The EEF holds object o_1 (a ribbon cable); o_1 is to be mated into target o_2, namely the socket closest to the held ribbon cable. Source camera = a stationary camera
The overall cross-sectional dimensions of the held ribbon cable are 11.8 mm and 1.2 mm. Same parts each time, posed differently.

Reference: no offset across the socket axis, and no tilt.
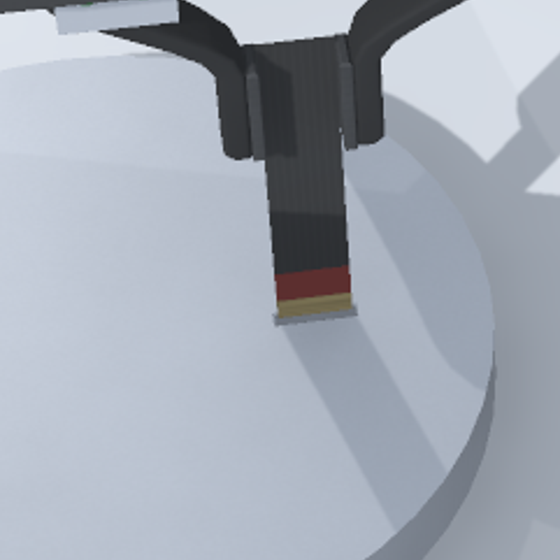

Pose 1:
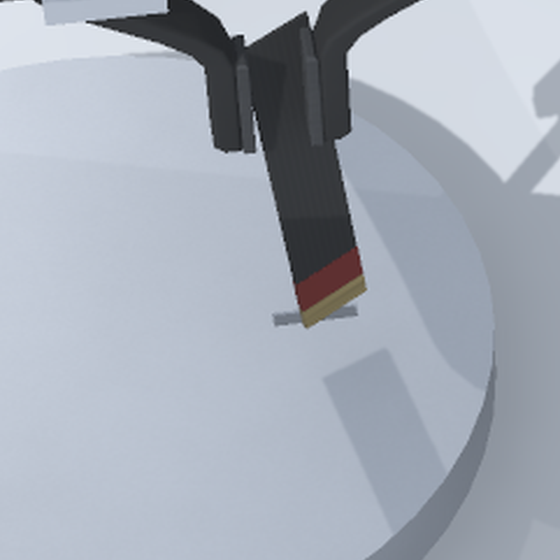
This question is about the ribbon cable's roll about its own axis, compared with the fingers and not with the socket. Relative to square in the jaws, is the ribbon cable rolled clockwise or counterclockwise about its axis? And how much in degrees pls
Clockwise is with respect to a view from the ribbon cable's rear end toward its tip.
29° counterclockwise

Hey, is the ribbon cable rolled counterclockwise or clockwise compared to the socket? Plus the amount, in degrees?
29° counterclockwise
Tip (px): (335, 307)
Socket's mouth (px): (315, 314)

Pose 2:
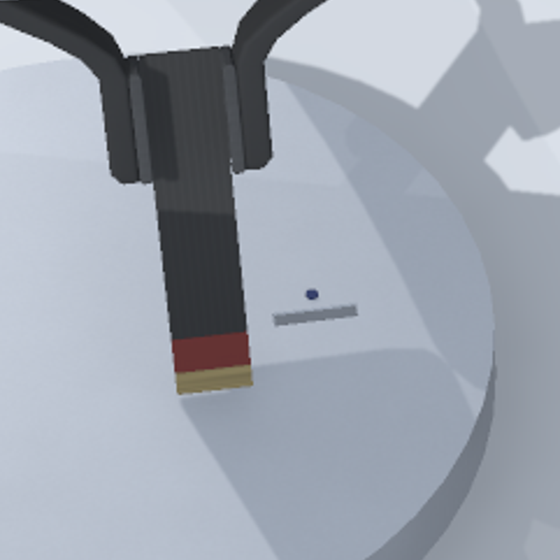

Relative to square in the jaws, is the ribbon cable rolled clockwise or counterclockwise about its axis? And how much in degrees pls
0°

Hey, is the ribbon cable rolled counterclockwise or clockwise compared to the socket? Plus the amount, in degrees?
0°
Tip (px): (215, 388)
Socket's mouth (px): (315, 314)

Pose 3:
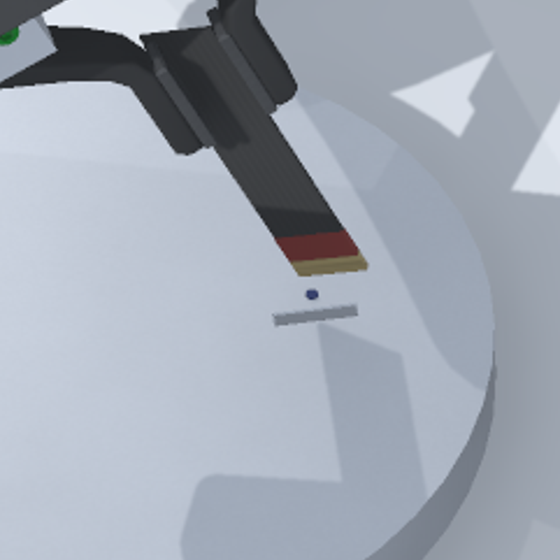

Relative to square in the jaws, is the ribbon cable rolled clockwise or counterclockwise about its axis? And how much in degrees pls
30° clockwise

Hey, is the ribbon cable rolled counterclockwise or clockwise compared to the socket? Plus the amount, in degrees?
19° clockwise
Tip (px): (333, 270)
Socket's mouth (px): (315, 314)

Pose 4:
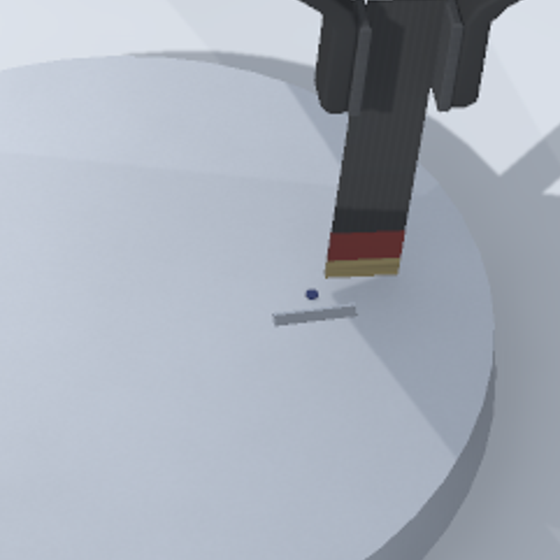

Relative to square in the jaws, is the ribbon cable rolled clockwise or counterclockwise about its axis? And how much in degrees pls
0°

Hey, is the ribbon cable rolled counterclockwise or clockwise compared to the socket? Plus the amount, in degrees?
3° counterclockwise
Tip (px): (361, 273)
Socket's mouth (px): (315, 314)

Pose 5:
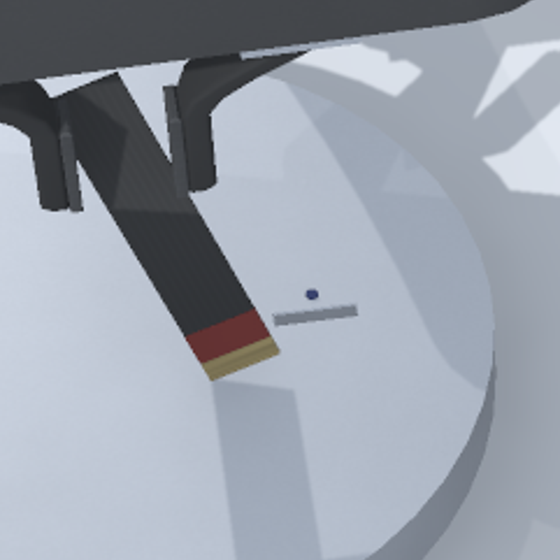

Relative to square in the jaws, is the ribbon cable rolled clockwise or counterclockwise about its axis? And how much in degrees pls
2° clockwise

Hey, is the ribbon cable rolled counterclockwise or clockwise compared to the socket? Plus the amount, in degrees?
1° counterclockwise
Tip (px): (245, 365)
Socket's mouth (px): (315, 314)

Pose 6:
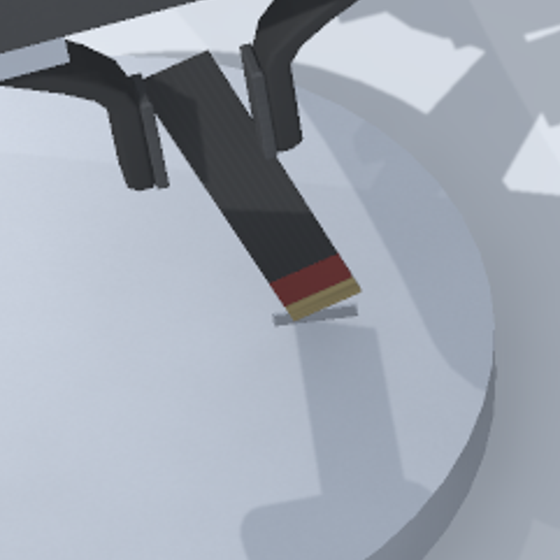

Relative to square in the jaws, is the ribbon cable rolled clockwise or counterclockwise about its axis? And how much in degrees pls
5° clockwise

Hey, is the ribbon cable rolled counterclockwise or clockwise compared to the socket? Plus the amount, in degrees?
4° counterclockwise
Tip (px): (327, 304)
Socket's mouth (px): (315, 314)
